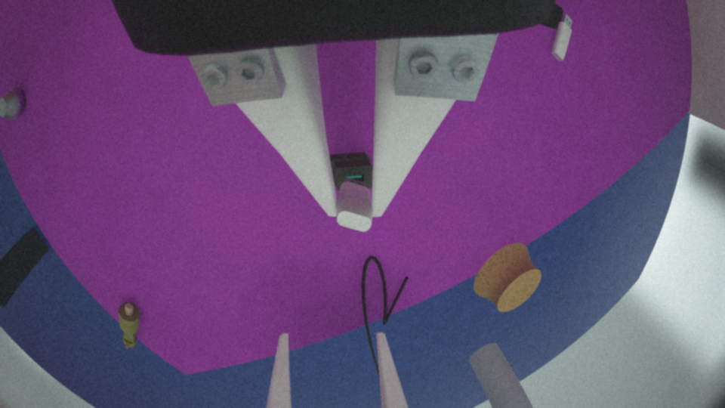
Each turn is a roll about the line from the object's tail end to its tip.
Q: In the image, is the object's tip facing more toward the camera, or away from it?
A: Away

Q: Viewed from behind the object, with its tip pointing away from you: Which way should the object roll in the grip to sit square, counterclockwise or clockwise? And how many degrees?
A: 19° counterclockwise
